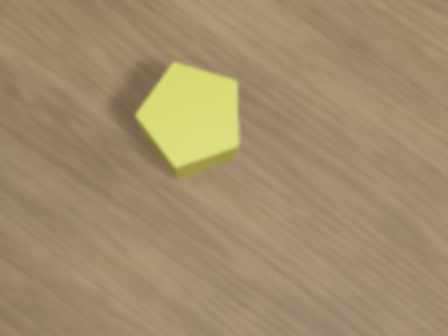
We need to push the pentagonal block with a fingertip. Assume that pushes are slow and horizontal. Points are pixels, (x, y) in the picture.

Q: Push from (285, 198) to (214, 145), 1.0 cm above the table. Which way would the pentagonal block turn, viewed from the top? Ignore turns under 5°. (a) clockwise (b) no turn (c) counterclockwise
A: b

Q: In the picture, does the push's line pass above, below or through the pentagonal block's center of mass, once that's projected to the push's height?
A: Through it

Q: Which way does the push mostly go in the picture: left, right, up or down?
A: left
